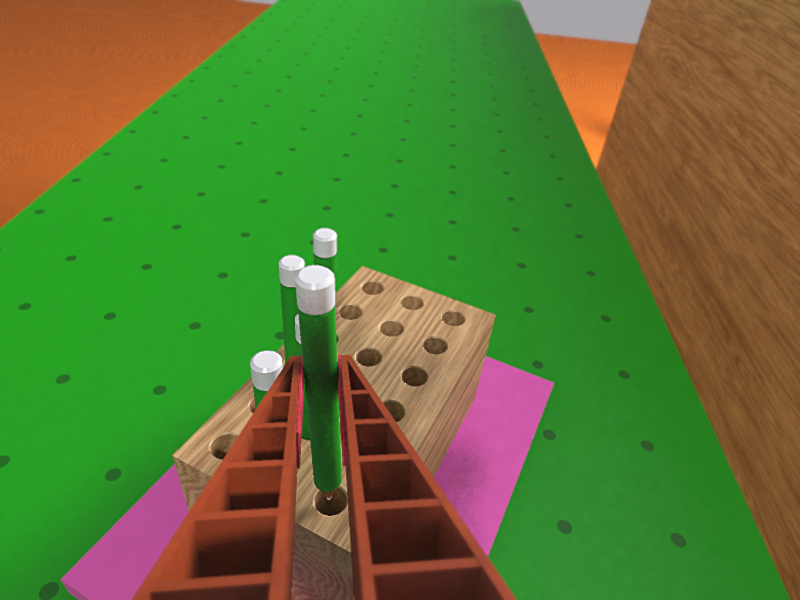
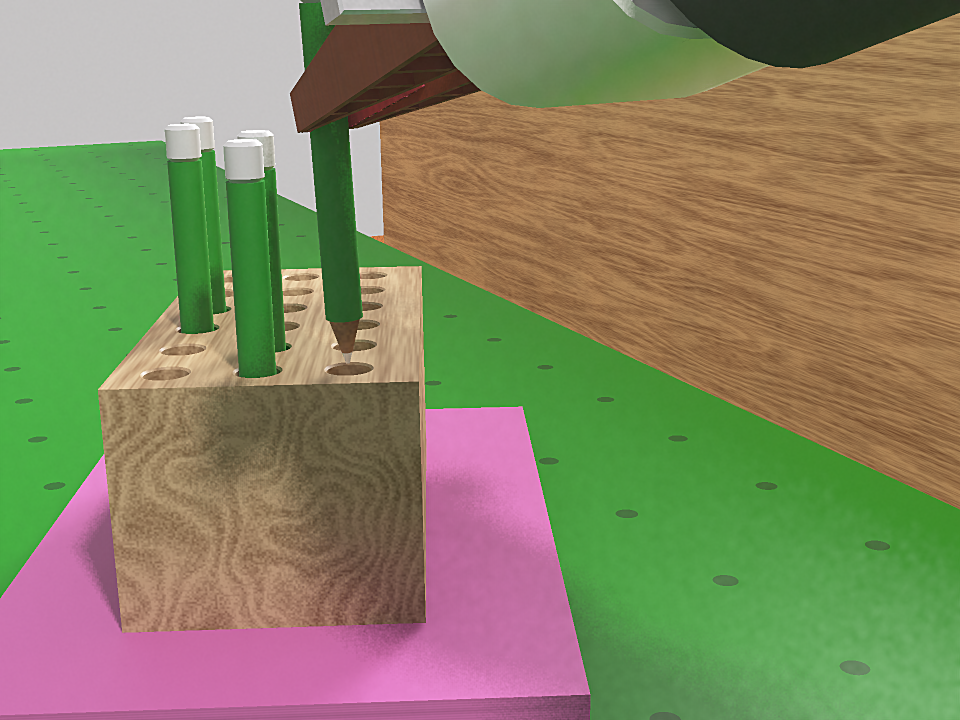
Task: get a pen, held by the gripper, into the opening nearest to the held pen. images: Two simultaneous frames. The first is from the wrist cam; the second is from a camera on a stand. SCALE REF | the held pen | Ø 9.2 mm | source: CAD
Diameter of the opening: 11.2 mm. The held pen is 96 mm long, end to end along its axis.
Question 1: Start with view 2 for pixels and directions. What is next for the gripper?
Move the pen 1 mm away from the viewer. Then slide it straight in.
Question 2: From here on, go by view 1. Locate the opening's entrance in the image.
(330, 499)
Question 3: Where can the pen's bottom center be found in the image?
(329, 498)
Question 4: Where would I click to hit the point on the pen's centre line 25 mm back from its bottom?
(326, 455)
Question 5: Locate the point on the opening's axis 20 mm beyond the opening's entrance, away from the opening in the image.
(331, 465)
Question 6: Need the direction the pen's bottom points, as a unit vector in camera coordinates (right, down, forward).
[-0.04, 0.77, 0.63]
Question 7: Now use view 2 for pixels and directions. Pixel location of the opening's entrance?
(349, 368)
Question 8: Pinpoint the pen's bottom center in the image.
(347, 363)
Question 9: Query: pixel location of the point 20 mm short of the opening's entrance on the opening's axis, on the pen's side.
(345, 290)
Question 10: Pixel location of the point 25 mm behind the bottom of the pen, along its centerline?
(340, 264)
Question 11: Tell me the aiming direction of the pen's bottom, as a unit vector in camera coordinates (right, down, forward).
[0.05, 0.95, 0.29]
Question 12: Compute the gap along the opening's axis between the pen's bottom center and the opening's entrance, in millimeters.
2
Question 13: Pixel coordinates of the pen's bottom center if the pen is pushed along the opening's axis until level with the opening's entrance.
(348, 369)
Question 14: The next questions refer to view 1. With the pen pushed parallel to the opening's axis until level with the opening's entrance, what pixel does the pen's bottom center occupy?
(329, 501)
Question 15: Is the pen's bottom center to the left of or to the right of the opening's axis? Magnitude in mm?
1 mm left
